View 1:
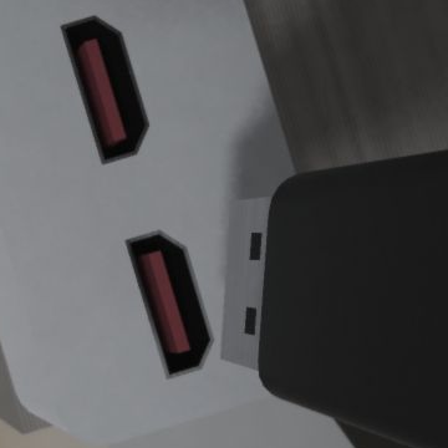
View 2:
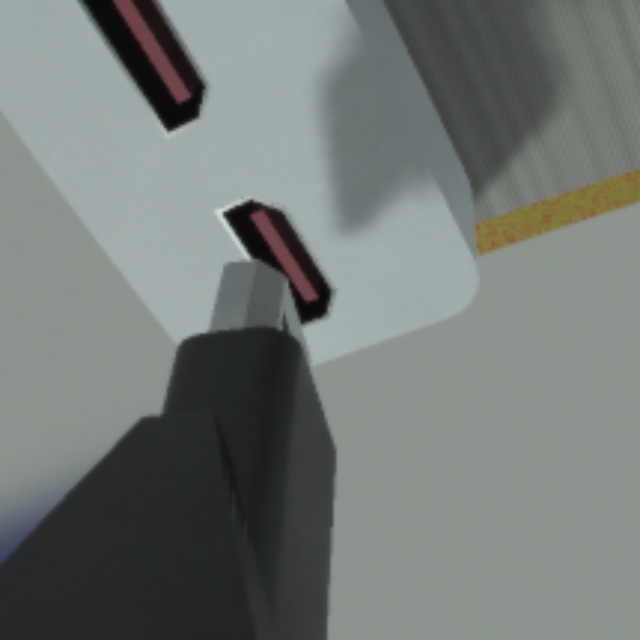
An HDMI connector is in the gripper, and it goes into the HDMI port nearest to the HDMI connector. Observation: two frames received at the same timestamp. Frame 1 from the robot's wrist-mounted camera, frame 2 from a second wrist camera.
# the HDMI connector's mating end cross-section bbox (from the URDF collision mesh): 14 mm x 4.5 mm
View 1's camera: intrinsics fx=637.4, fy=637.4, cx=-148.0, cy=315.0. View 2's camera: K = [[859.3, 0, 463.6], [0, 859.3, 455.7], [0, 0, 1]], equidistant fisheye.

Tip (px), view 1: [248, 280]
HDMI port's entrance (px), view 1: [173, 301]
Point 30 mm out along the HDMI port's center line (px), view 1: [423, 290]
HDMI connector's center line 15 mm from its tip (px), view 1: [388, 294]
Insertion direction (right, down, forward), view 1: [0.00, 0.00, 1.00]
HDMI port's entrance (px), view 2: [284, 262]
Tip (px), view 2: [273, 321]
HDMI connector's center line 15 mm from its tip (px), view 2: [252, 465]
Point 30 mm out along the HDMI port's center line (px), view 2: [234, 503]
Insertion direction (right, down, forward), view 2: [-0.04, -0.72, 0.69]
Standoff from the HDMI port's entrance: 11.5 mm
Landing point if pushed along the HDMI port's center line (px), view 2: [290, 246]
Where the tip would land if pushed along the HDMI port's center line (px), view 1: [181, 286]
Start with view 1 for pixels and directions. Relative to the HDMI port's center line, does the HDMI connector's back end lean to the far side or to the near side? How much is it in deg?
Near side, 1 deg
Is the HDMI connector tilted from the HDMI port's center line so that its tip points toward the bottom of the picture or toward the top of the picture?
Up
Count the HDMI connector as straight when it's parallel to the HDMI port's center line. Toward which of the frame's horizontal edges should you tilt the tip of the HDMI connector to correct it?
Toward the bottom edge
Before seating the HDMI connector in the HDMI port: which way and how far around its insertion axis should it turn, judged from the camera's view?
counterclockwise 17°
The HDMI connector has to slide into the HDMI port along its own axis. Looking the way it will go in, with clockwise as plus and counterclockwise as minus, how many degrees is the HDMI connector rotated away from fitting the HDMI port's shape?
+17°
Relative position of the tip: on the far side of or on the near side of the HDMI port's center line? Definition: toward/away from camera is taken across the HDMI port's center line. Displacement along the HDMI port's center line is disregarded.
Far side
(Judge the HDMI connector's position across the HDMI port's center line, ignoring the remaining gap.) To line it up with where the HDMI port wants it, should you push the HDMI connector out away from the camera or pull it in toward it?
Pull in
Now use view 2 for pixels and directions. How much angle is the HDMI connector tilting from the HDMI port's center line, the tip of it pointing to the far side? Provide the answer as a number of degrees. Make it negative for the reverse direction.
-6
